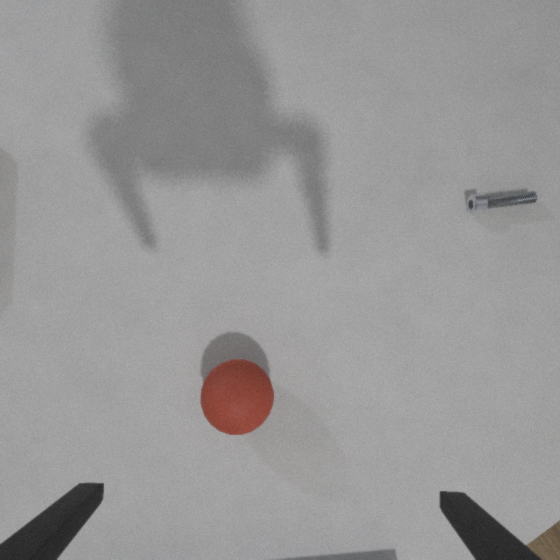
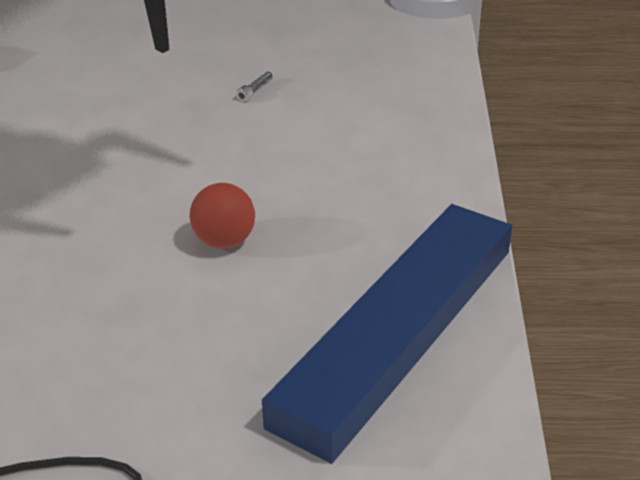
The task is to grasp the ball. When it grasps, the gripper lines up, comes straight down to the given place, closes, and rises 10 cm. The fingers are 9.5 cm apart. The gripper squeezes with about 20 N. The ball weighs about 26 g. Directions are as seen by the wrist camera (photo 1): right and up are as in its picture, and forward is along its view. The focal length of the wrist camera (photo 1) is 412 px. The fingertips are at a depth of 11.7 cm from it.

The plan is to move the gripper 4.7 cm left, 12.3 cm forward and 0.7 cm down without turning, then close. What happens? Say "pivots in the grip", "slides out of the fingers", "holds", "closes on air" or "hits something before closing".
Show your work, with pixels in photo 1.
Open fingertips: (113, 394) and (276, 398)
Their height above the table: 2.7 cm
Way in: clear.
The fingers overlap it by 1.7 cm from their tips.
Width at the pads: 4.1 cm
Once gripped, the pads press on it about 10° from head-on.
Weight: about 26 g
Center of mass: (237, 396), 0.1 cm horizontally from the middle of where it's gripped
The pads can hold that.
Answer: holds

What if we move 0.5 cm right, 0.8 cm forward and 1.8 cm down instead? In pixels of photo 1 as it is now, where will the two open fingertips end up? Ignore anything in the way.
(131, 537) and (444, 545)

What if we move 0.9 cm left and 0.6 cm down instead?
(72, 511) and (408, 519)

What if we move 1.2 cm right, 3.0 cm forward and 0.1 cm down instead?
(173, 450) and (440, 457)

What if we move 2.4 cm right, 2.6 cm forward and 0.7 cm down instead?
(206, 473) and (481, 479)

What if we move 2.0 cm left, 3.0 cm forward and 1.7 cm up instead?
(84, 400) and (351, 406)

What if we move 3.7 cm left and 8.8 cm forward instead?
(105, 399) and (296, 404)

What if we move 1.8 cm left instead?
(40, 491) and (376, 499)
